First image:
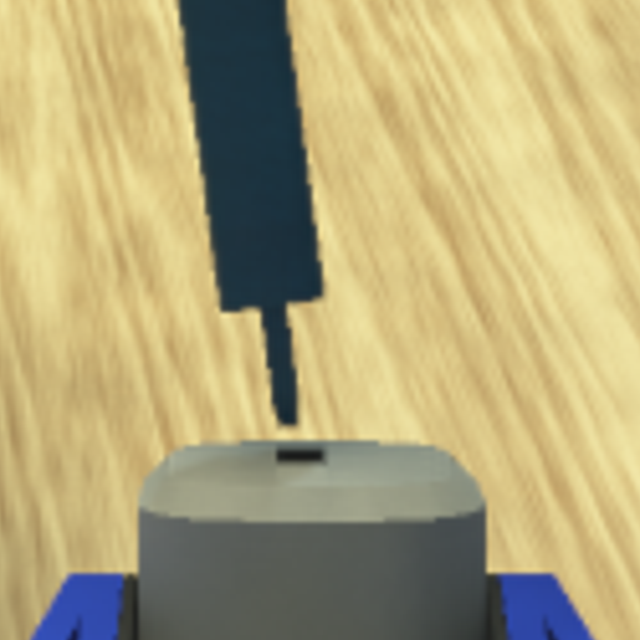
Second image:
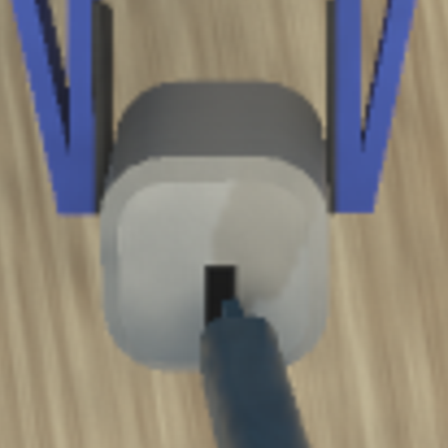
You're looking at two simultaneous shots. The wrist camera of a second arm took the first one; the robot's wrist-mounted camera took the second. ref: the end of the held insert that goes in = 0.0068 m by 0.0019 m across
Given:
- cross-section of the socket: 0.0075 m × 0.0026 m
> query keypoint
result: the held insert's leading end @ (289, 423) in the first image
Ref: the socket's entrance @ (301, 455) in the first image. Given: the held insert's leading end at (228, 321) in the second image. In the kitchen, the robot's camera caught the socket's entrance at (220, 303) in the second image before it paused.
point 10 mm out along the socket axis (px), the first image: (301, 314)
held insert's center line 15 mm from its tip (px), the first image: (261, 214)
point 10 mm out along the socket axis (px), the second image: (218, 343)
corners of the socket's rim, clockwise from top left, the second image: (207, 269), (232, 269), (234, 335), (209, 336)
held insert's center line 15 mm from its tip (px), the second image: (245, 385)
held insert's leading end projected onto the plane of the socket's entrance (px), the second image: (229, 313)
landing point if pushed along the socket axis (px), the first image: (289, 452)

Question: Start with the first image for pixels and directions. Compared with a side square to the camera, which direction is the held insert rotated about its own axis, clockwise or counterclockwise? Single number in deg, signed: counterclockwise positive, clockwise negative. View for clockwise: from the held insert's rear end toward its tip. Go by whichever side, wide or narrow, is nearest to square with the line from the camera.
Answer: -1

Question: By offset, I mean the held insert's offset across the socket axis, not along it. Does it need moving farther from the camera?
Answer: No.

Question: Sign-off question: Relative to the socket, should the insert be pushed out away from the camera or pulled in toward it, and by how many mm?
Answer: In toward the camera, 1.2 mm

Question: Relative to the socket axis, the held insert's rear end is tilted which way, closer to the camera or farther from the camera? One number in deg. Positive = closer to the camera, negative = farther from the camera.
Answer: 0

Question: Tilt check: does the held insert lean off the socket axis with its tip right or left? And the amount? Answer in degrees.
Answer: 8° right

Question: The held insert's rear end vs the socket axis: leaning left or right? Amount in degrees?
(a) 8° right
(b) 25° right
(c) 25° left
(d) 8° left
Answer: d
